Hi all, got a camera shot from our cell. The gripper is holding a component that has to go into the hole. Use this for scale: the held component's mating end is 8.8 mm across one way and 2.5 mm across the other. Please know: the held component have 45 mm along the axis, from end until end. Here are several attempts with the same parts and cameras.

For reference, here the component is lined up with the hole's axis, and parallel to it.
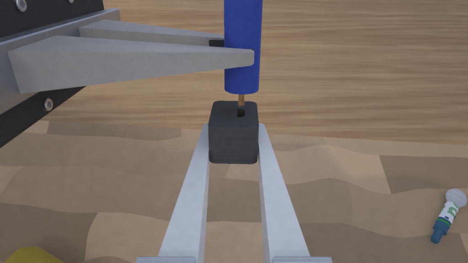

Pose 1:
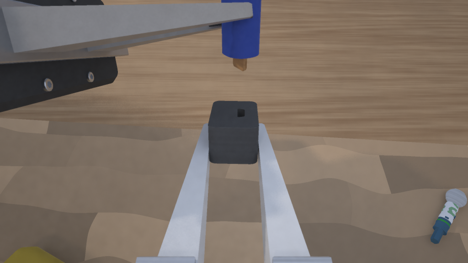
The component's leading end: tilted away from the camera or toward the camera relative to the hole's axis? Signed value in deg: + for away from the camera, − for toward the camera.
4.2
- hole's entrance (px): (241, 112)
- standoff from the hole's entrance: 18.5 mm

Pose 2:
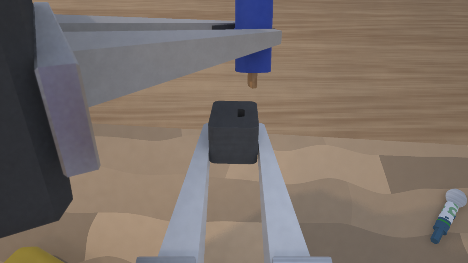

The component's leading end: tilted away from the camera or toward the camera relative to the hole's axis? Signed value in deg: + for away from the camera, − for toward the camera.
-10.0
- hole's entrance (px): (241, 112)
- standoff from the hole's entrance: 12.0 mm
